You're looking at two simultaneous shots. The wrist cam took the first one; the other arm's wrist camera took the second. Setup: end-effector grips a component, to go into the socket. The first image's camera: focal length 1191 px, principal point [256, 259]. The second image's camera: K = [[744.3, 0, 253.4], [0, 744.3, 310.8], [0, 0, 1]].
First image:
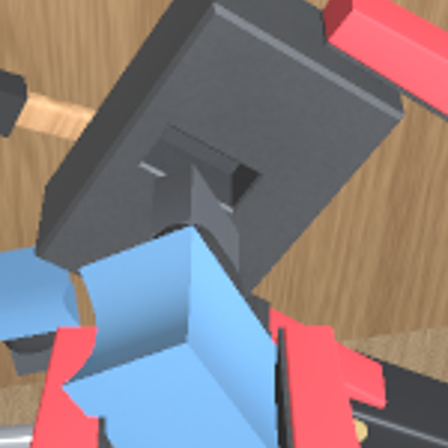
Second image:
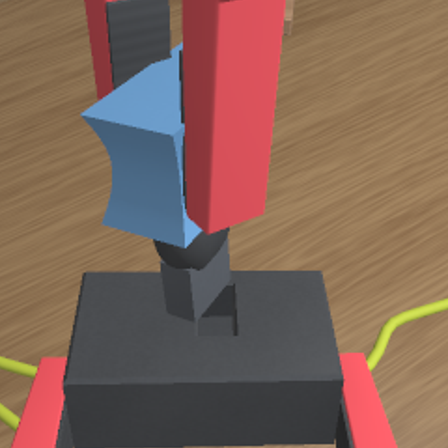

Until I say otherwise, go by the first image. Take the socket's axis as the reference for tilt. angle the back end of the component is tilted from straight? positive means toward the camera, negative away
-3°
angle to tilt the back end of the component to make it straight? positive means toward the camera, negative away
+3°
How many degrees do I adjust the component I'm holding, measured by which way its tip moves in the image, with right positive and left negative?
-2°
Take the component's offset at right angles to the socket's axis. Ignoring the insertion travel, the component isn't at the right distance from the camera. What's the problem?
It's too far from the camera.
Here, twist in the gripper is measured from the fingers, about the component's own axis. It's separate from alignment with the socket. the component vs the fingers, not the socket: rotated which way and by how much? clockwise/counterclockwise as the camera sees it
counterclockwise, 28°
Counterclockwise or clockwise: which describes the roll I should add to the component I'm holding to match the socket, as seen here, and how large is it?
Counterclockwise, 30°.
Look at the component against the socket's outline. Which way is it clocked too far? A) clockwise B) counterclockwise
A
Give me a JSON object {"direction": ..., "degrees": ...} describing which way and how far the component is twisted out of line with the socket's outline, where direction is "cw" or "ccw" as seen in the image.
{"direction": "cw", "degrees": 30}
